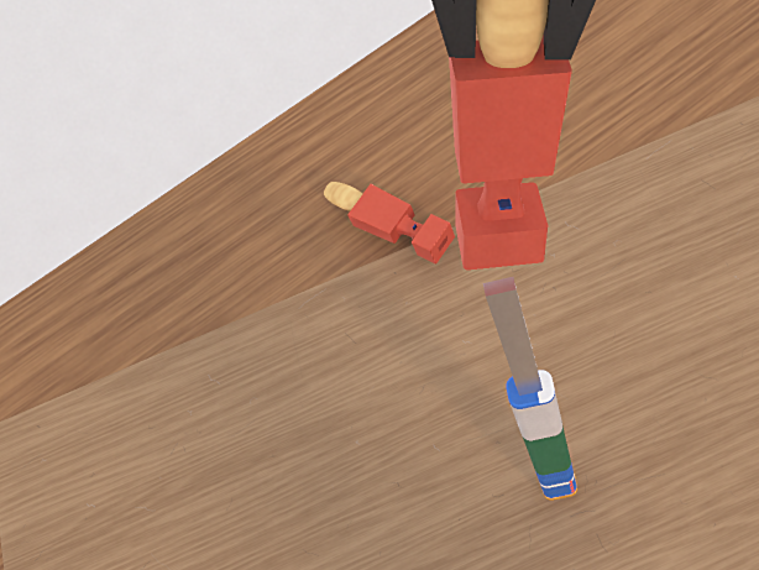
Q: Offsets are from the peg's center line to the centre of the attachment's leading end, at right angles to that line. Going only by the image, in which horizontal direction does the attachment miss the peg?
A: Rightward

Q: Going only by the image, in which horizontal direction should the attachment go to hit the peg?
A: Leftward

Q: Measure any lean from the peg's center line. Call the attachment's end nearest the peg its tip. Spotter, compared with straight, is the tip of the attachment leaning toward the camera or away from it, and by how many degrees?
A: Toward the camera, 10°

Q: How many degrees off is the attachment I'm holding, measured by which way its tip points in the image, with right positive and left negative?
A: -12°

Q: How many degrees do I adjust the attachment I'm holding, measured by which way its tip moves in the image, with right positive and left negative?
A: 12°

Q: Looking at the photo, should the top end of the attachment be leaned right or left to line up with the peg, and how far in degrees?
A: Left, 12°

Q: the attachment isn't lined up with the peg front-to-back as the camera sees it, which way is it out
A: back, away from the camera

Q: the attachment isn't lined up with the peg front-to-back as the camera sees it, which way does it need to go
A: forward, toward the camera

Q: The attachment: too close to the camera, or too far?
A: Too far
